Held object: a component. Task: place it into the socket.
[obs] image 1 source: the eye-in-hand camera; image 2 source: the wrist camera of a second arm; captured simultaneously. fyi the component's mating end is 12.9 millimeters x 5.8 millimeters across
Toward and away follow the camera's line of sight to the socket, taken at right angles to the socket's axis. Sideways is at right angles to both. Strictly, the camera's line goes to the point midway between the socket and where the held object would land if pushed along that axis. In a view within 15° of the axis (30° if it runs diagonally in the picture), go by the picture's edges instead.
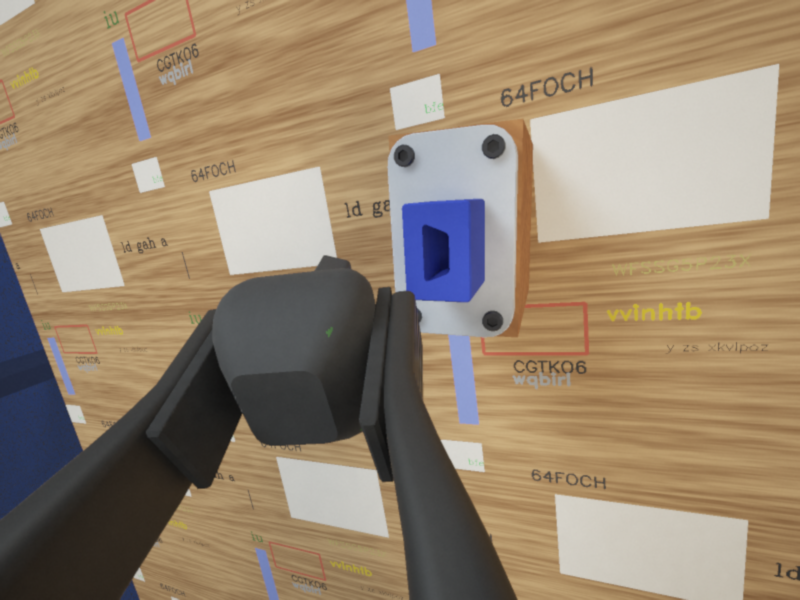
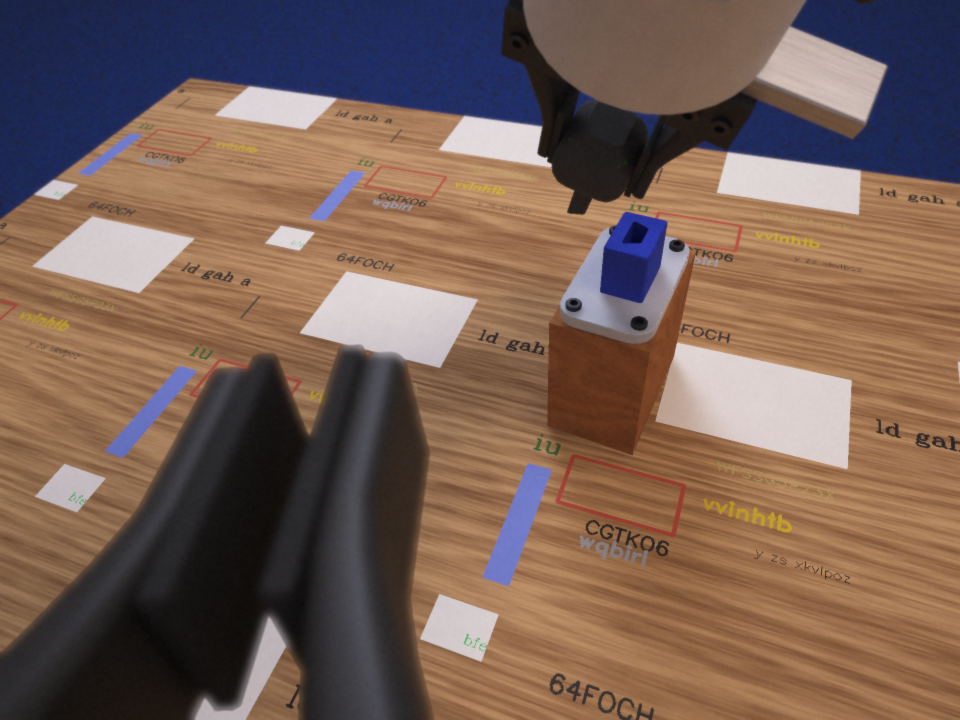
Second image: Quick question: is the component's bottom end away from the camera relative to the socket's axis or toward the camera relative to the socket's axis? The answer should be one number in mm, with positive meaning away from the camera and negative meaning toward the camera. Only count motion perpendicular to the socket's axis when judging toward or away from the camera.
1.5
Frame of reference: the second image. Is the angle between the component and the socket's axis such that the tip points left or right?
left
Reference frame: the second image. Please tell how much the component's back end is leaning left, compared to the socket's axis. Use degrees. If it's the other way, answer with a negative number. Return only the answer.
-11
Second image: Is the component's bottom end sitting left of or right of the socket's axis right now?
left
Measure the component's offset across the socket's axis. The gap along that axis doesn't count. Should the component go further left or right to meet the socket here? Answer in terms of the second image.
right
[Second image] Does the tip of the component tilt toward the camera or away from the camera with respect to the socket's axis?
away
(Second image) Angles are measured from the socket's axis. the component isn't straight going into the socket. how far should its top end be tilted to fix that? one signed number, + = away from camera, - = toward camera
+19°
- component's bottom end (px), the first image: [341, 278]
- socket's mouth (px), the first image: [436, 253]
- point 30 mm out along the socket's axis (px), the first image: [384, 282]
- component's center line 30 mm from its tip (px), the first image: [305, 365]
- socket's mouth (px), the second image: [636, 233]
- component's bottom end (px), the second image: [581, 202]
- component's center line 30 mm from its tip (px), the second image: [602, 145]
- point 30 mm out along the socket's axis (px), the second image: [646, 156]
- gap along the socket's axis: 10.6 mm
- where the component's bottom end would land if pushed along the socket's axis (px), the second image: [579, 227]
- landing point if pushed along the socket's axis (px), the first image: [362, 270]
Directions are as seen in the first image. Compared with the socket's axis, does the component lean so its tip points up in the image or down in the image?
up
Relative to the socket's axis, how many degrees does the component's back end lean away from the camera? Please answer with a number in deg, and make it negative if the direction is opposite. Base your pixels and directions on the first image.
-9
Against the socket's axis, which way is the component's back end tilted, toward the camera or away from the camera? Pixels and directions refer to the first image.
toward
